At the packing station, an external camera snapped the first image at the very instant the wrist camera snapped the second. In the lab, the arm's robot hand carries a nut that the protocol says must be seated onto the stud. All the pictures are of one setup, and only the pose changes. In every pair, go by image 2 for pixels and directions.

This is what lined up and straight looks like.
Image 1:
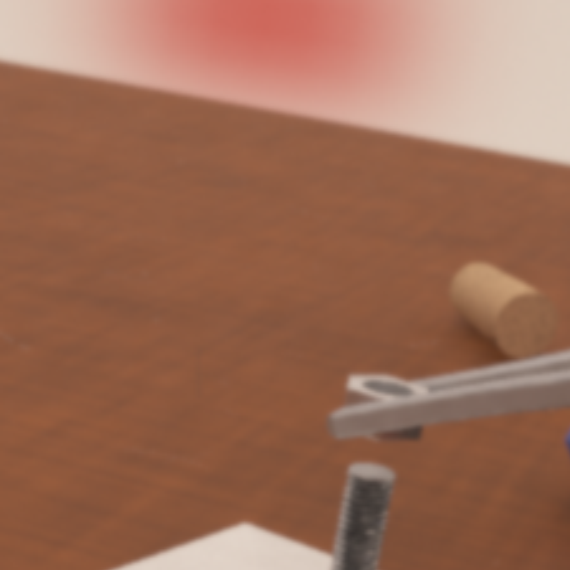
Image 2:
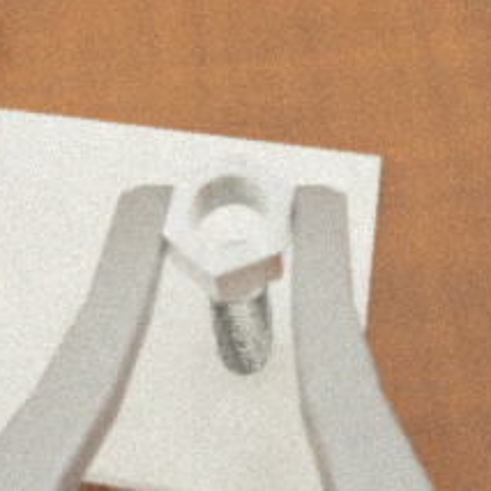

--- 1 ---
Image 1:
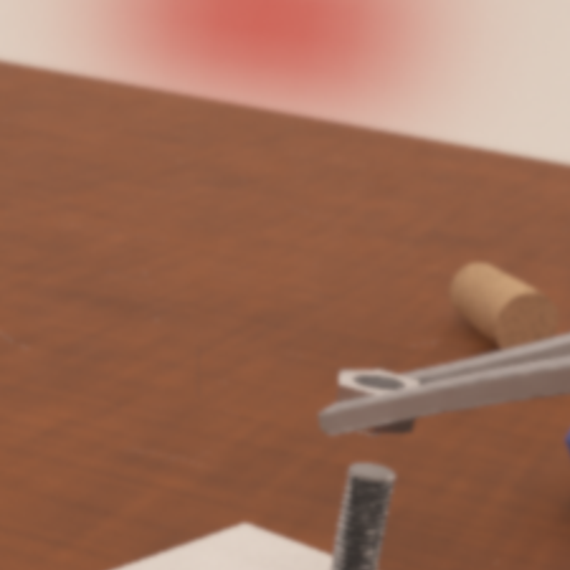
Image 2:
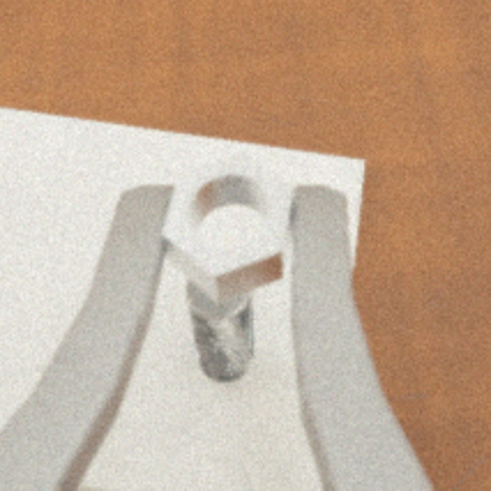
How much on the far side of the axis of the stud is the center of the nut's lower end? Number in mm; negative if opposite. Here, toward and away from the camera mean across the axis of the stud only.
1.8

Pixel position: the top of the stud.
(218, 284)

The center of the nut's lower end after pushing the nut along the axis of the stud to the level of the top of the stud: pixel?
(234, 267)

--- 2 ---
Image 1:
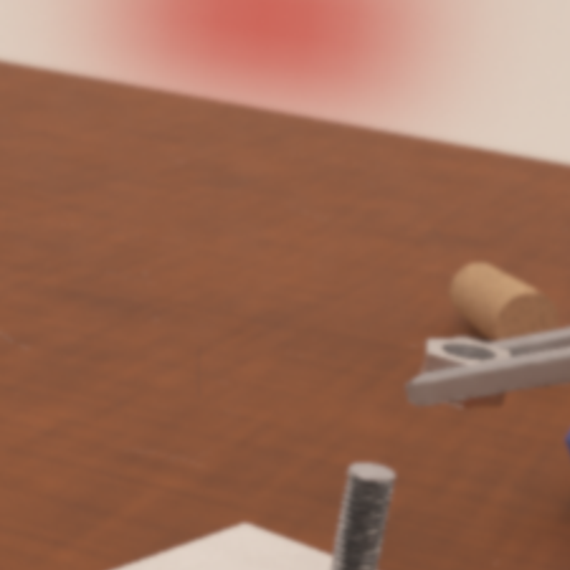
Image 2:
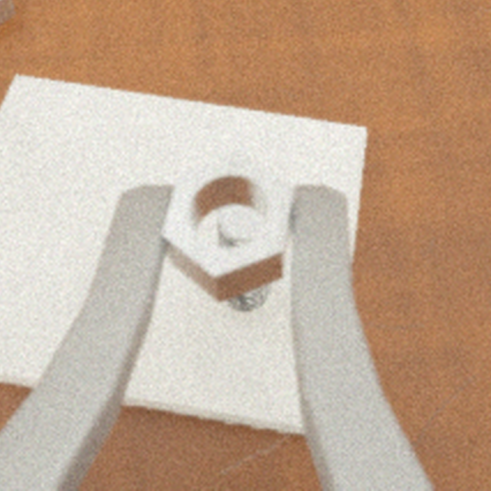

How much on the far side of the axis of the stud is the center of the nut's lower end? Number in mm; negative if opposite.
-12.1

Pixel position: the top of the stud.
(245, 213)

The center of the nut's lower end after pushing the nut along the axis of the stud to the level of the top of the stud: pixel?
(234, 302)

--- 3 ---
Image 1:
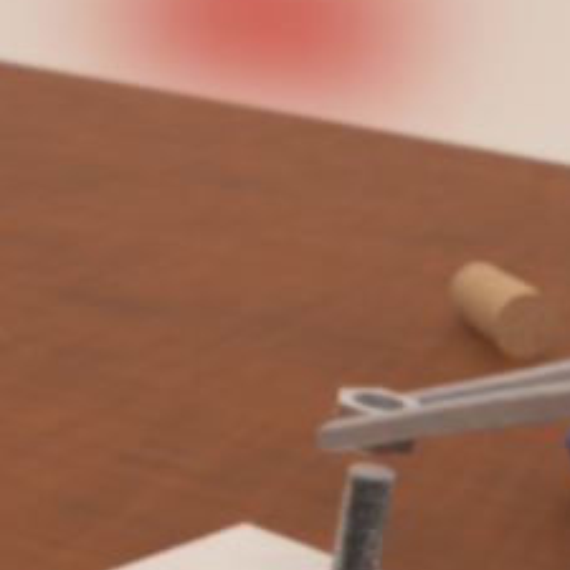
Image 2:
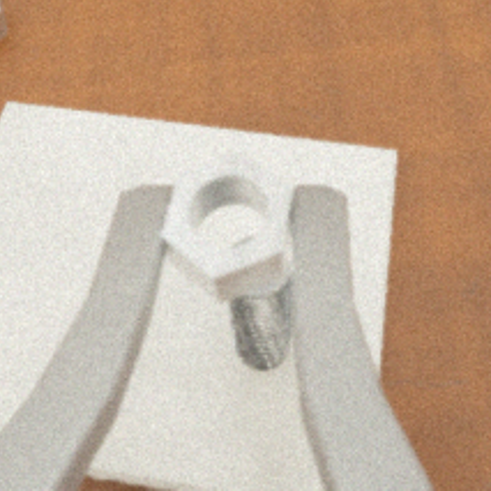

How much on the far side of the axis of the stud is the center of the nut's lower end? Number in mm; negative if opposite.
0.6

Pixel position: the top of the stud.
(256, 264)

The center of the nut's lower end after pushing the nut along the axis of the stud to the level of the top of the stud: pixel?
(236, 262)

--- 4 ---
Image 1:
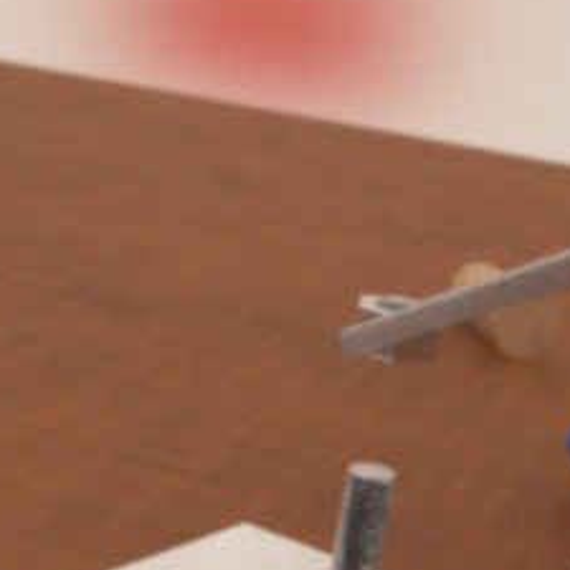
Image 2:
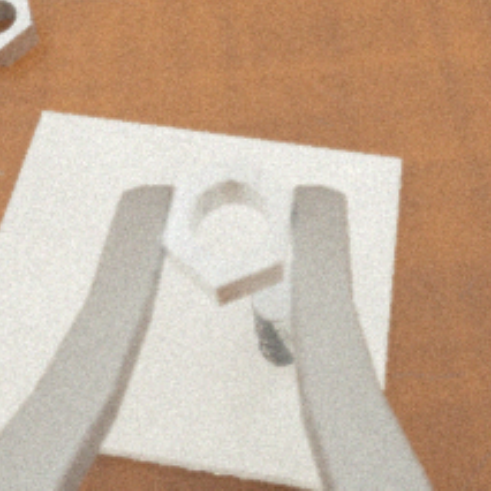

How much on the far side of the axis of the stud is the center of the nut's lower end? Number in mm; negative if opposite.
-0.5

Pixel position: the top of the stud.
(278, 290)

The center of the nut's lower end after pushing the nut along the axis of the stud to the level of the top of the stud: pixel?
(243, 300)
